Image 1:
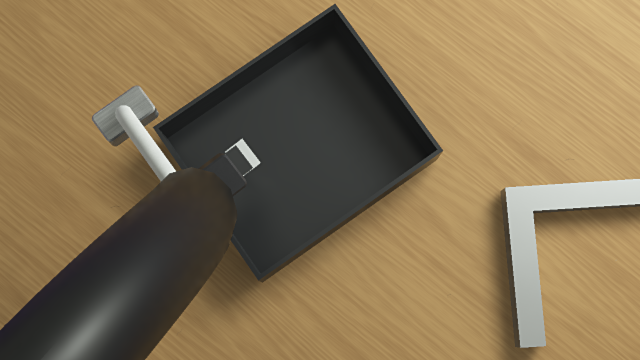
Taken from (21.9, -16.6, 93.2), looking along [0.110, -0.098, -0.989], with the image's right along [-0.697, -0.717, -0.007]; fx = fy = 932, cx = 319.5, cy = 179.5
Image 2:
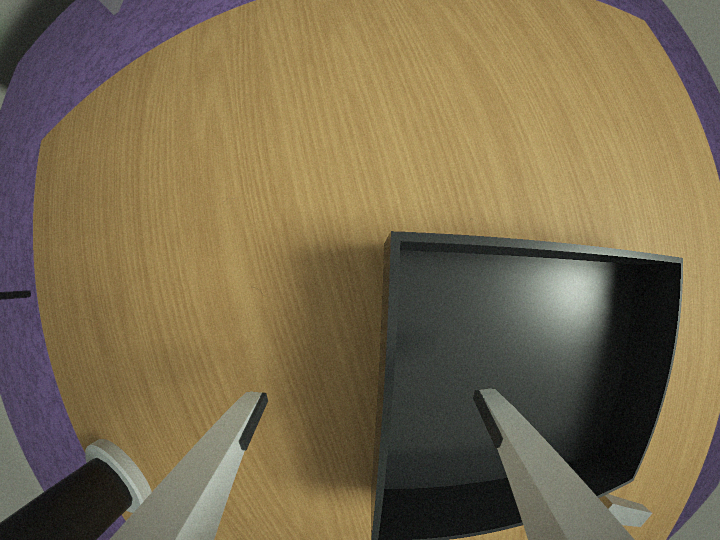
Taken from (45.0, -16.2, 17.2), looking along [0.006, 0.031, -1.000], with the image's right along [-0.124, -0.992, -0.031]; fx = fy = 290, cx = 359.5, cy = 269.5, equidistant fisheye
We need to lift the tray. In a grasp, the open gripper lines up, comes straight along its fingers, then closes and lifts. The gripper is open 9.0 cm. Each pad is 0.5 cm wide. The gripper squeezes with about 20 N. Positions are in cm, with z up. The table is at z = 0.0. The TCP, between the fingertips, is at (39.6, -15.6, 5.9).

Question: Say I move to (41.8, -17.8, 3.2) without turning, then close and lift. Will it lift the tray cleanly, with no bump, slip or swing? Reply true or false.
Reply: true

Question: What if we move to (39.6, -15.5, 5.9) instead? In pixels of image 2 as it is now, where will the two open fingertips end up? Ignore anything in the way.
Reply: (264, 396) and (470, 394)

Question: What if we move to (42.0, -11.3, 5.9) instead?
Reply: (178, 347) and (367, 358)

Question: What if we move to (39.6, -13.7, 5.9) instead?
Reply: (229, 396) and (430, 402)

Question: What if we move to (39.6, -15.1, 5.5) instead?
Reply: (259, 392) and (458, 392)

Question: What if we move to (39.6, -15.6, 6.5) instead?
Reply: (263, 401) and (477, 399)

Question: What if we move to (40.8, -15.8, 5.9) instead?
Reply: (265, 370) and (476, 367)

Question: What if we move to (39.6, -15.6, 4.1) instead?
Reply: (279, 381) and (461, 379)

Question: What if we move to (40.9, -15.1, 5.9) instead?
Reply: (251, 370) and (461, 369)
